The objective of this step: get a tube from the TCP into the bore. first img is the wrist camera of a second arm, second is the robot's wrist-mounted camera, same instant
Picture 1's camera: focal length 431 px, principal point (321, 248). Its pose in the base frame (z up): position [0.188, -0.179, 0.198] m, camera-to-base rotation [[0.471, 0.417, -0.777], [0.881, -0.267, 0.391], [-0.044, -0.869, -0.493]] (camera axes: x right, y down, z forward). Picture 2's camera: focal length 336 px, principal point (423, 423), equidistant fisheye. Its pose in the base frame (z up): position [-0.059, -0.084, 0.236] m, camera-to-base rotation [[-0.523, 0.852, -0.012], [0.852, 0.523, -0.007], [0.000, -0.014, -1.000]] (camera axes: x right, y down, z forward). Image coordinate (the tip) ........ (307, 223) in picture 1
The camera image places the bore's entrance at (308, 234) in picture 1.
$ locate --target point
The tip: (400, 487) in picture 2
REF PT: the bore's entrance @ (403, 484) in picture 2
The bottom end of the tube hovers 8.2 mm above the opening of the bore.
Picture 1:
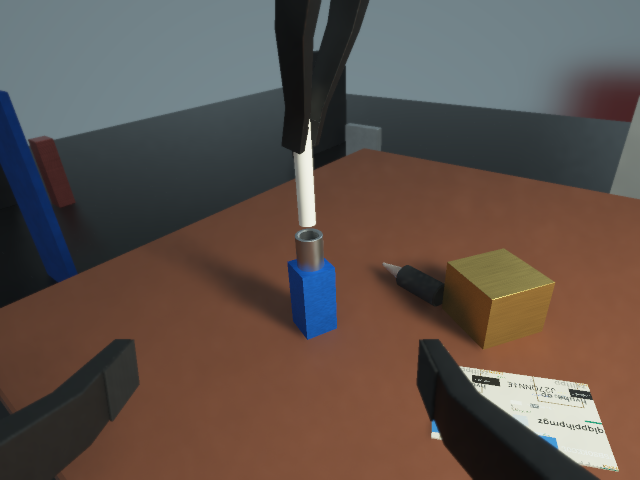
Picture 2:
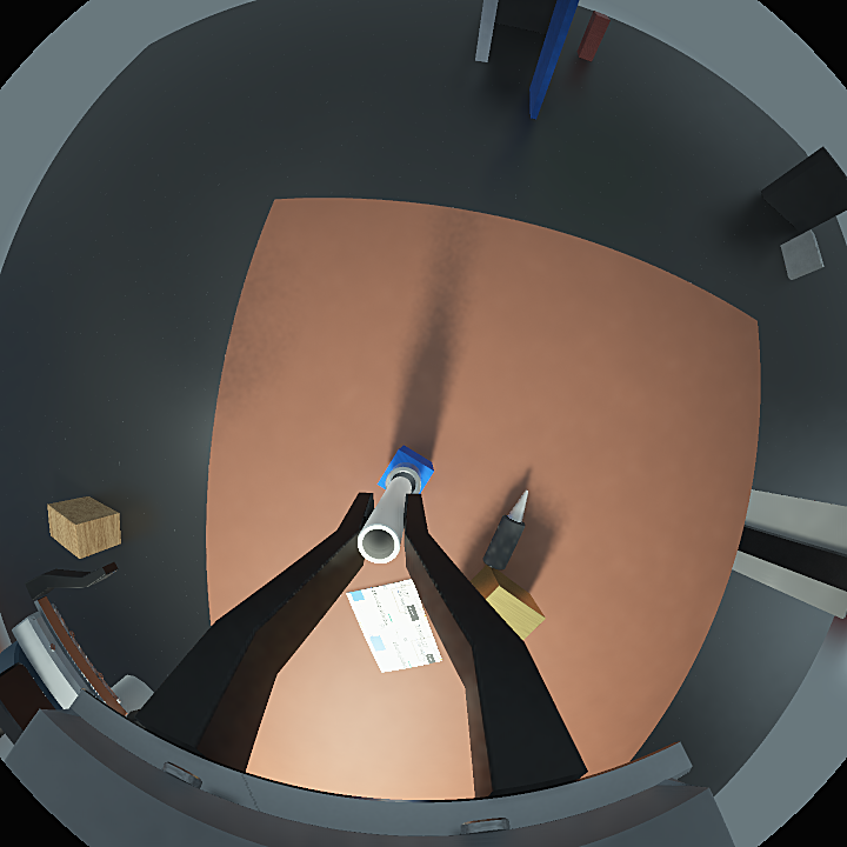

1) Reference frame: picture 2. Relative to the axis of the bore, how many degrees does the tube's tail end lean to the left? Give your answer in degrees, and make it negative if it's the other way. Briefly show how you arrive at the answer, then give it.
Tip at (400, 487)
50 mm back along its center line: (390, 514)
If it were straight, that would be at (390, 514)
The difference has a component of 0.0 px to the right
At about 3.08 px/mm, that's 0.0 / 3.08 = 0.0 mm
Its tail end leans asin(0.0 / 50) = 0° that way
=> 0
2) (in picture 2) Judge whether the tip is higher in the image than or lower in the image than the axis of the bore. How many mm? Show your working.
Tip at (400, 487), bore at (403, 484)
Gap along the axis ≈ 8.2 mm
Pushed straight in, it lands at (401, 484)
Its miss has a component of 0.0 px toward the bottom of the picture
Scale that way ≈ 1.99 px/mm
Offset = 0.0 / 1.99 = 0.0 mm
=> 0.0 mm
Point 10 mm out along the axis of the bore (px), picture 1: (307, 220)
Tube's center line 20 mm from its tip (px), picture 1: (305, 193)
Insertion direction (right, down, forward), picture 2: [0.00, 0.01, 1.00]
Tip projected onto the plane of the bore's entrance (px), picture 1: (308, 235)
